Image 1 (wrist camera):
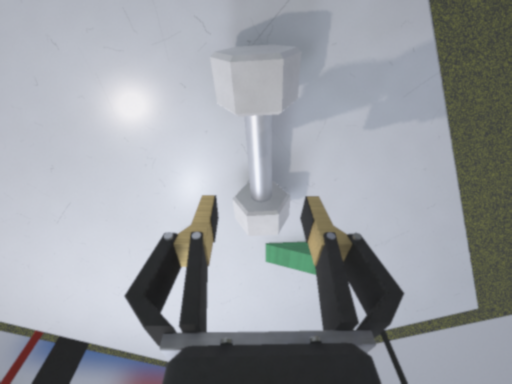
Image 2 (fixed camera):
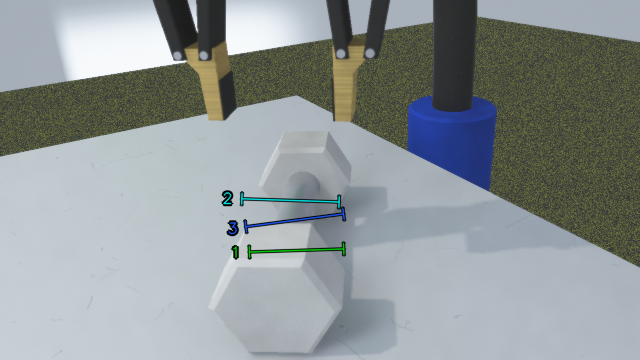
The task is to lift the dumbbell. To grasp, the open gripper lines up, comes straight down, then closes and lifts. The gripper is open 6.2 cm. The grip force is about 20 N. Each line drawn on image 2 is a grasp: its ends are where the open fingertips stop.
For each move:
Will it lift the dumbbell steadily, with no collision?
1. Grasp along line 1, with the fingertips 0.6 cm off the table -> Yes
